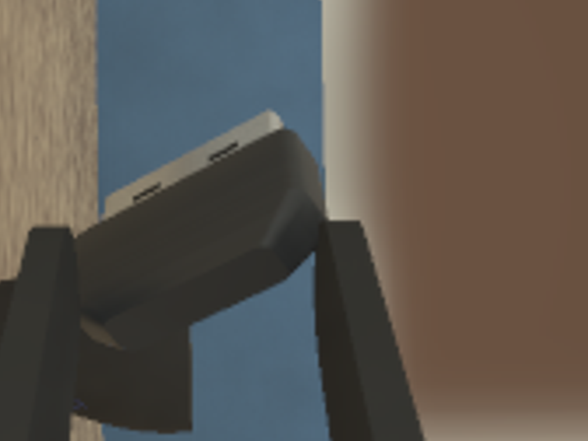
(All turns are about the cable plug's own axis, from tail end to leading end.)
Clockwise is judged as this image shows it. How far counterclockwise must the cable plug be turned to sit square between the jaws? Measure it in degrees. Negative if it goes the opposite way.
-32

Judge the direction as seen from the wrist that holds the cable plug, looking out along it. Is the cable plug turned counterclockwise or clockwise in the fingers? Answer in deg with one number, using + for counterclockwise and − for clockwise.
32

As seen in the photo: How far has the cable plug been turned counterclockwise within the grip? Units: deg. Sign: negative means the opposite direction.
32

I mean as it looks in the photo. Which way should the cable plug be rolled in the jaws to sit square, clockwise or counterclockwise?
Clockwise
